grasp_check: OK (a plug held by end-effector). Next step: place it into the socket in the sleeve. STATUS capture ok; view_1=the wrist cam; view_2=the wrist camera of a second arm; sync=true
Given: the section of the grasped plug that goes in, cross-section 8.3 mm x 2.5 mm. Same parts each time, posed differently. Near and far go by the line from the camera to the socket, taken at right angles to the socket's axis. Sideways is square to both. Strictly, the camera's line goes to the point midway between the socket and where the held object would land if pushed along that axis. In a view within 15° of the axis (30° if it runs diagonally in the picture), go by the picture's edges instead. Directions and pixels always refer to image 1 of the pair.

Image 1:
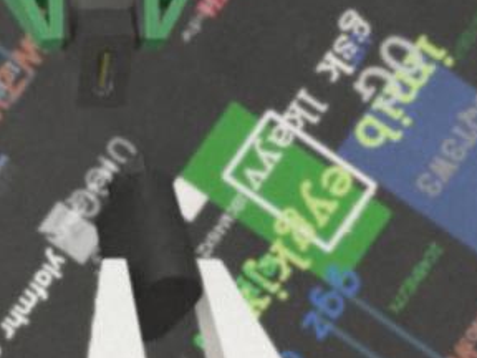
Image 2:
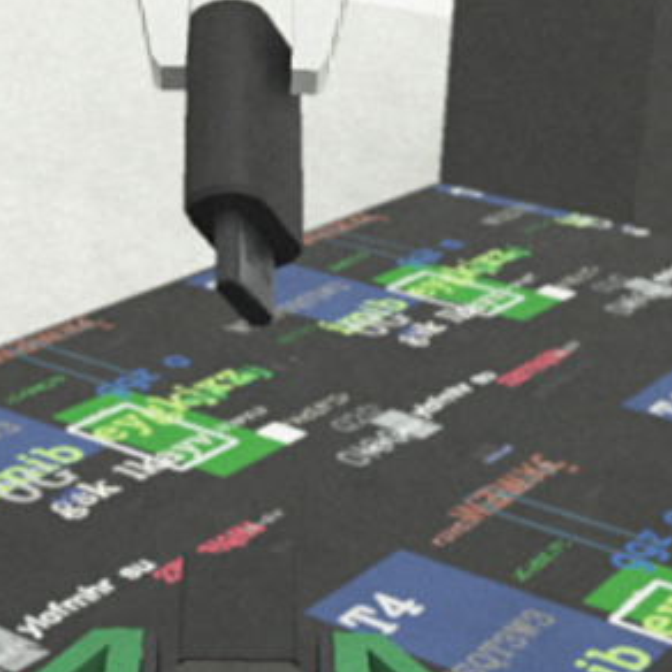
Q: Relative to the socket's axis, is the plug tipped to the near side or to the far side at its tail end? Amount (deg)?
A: 0°

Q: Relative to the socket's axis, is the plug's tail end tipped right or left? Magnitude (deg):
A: right, 1°

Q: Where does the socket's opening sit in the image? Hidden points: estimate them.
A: [104, 72]

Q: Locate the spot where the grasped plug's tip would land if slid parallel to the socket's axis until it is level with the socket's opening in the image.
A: [105, 73]

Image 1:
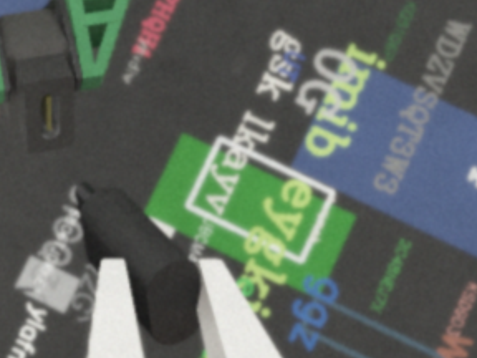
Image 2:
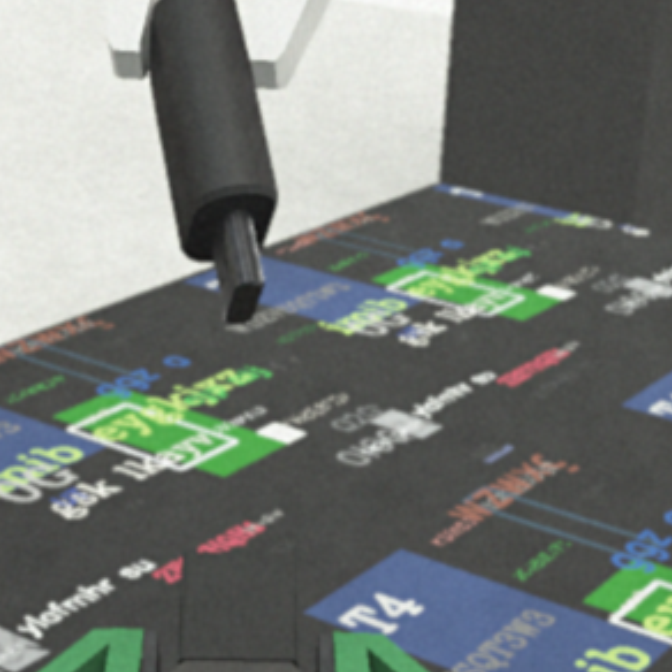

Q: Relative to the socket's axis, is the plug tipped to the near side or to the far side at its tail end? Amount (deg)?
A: near side, 3°

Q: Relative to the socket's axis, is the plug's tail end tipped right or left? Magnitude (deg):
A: right, 13°

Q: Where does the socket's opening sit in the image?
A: [50, 116]

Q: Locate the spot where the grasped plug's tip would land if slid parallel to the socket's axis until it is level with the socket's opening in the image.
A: [50, 116]

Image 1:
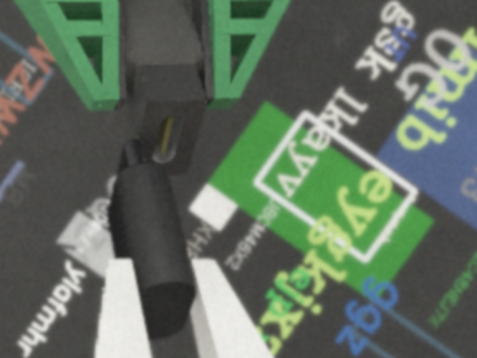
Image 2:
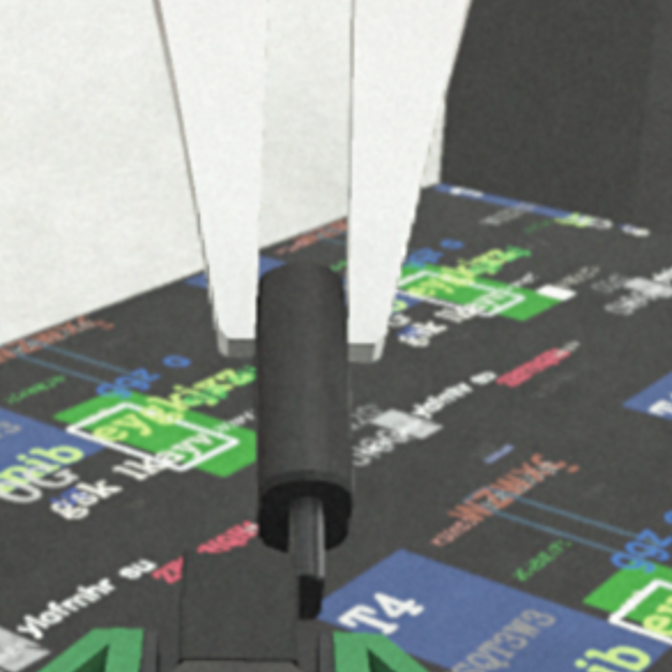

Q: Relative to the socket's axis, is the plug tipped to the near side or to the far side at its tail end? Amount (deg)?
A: far side, 4°

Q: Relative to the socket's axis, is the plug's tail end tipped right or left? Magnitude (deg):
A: 0°

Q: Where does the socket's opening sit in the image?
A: [167, 139]

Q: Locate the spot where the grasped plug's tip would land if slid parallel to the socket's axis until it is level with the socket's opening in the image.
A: [128, 156]

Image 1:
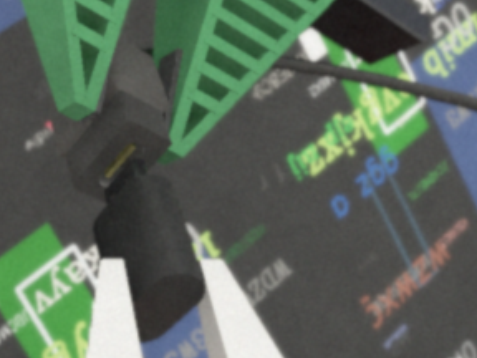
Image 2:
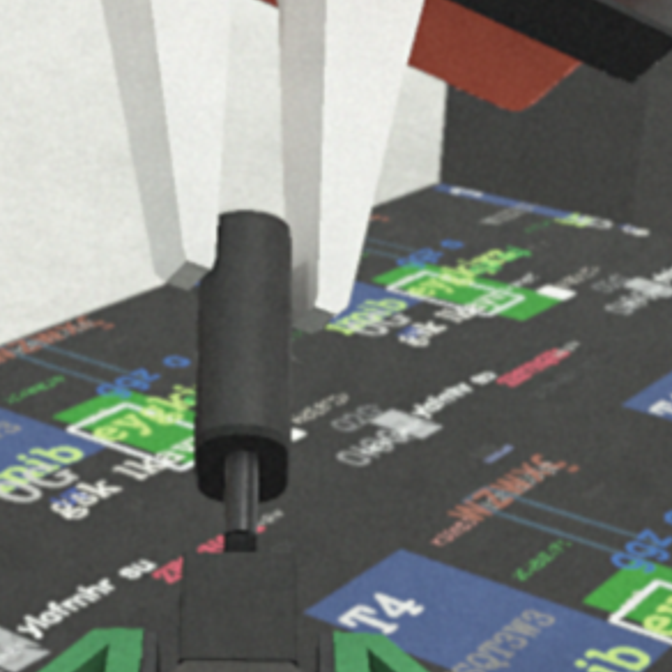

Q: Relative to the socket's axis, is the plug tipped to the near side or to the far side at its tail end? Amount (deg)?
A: 0°

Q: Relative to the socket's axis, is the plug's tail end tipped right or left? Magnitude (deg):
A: 0°

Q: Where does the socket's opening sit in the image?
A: [121, 165]

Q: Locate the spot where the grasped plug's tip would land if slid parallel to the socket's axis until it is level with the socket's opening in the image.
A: [120, 165]

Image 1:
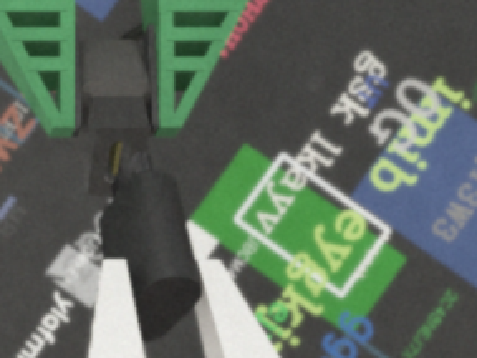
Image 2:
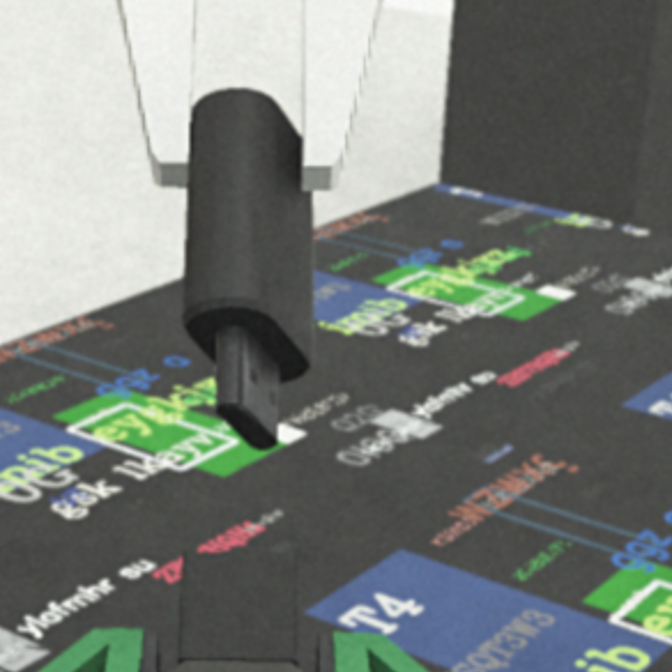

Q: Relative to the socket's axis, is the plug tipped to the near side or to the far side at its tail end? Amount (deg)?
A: 0°

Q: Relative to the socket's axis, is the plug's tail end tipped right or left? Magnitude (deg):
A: 0°

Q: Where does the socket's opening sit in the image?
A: [117, 162]

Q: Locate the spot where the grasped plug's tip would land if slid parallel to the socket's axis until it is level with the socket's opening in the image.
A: [121, 128]

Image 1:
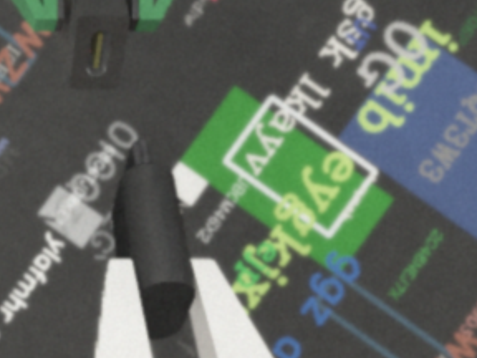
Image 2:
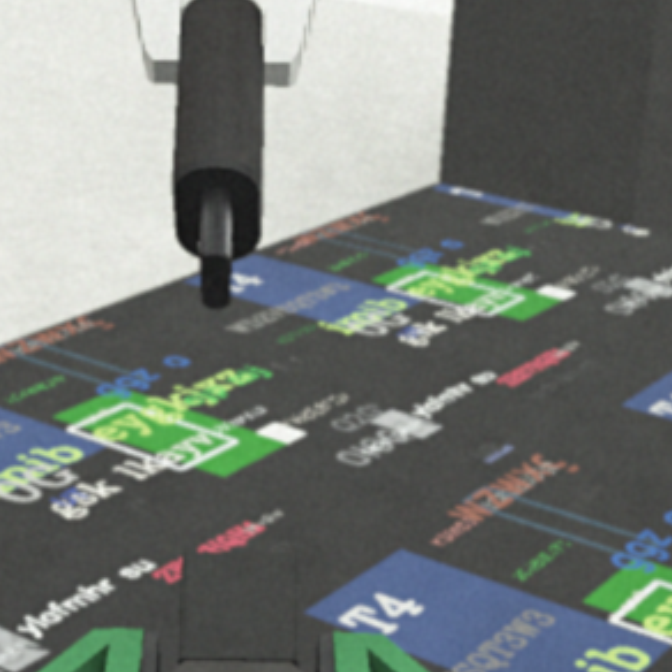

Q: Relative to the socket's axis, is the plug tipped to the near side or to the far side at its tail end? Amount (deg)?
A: far side, 5°

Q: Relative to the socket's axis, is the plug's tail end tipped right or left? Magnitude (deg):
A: left, 2°

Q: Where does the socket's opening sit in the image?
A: [98, 53]

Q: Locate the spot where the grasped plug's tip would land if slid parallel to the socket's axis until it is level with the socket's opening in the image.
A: [114, 52]
